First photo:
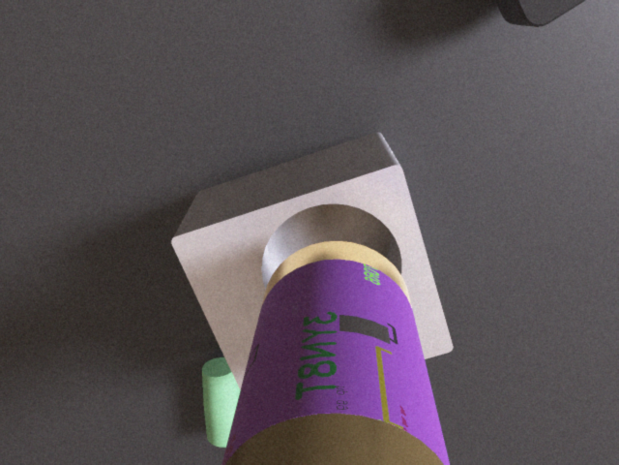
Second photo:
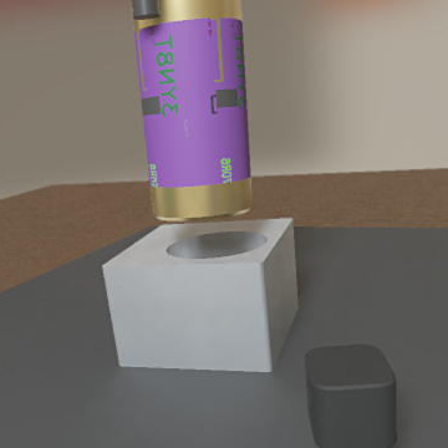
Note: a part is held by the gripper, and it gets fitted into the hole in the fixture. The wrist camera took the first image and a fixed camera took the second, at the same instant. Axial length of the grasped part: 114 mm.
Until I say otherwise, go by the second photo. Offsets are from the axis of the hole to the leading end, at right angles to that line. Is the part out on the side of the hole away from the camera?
Yes

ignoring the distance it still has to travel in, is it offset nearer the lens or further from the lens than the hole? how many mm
further from the lens, 2.9 mm

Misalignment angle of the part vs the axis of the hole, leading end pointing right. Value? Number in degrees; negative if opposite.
-2

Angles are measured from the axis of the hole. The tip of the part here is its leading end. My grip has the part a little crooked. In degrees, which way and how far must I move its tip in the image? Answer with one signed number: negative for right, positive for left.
-2°

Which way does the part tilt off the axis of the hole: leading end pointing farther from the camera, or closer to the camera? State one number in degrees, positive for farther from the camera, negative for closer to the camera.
-3

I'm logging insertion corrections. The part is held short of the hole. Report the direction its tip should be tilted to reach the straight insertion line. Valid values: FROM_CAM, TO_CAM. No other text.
FROM_CAM
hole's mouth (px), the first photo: [332, 270]
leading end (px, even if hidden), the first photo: [336, 305]
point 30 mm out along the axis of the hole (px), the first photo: [336, 308]
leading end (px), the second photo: [202, 212]
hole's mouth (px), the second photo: [216, 244]
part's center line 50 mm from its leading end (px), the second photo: [195, 115]
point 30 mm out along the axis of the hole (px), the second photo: [210, 188]
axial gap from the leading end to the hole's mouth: 17.2 mm
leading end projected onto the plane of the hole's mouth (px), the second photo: [206, 244]
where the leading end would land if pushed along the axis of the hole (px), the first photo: [334, 284]
